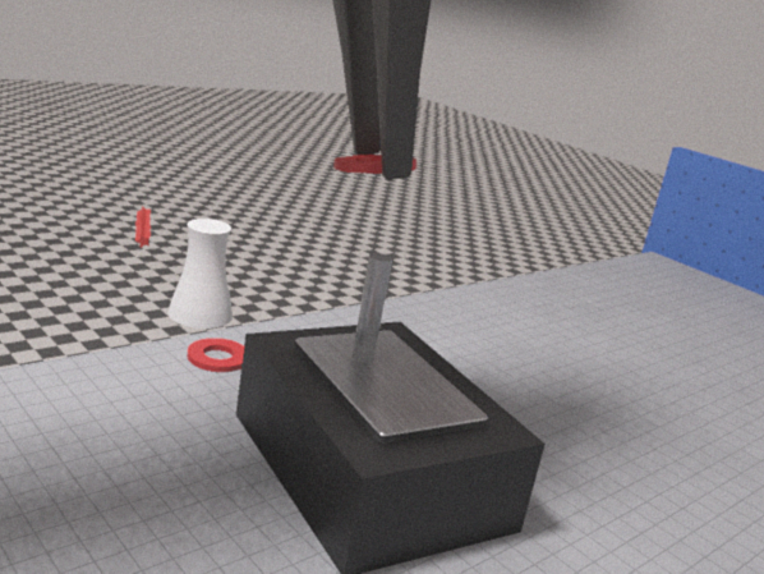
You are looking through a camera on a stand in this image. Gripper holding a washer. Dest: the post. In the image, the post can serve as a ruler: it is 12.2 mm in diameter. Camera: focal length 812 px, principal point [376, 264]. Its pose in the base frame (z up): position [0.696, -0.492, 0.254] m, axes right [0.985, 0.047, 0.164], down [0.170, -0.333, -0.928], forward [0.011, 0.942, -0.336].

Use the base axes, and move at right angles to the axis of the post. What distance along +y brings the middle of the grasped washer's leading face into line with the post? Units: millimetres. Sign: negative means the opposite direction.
8.0

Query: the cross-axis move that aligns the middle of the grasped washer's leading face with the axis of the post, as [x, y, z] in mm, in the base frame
[10.3, 8.0, 0.0]

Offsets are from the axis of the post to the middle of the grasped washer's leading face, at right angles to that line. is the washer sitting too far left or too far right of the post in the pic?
too far left

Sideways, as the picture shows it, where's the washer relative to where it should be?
Too far left

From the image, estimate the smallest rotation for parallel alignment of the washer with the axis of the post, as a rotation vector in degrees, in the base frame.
[6, 10, 0]

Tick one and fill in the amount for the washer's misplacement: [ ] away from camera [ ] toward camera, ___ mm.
Toward camera, 8.0 mm

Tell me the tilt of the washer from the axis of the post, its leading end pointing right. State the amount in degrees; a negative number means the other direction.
10

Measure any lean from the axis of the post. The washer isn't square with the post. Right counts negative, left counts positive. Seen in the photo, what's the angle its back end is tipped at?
10°

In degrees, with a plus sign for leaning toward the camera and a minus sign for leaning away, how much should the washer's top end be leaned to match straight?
+6°

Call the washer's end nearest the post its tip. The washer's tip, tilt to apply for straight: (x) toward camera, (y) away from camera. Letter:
y
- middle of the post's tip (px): [380, 257]
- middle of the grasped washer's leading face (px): [375, 168]
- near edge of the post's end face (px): [380, 261]
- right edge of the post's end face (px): [392, 259]
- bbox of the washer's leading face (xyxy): [334, 164, 416, 173]
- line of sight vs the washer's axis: 83°
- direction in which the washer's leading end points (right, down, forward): [0.00, 0.97, 0.23]
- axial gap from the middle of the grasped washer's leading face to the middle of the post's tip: 47.4 mm
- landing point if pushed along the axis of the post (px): [360, 258]
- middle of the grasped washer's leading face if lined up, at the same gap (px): [396, 168]
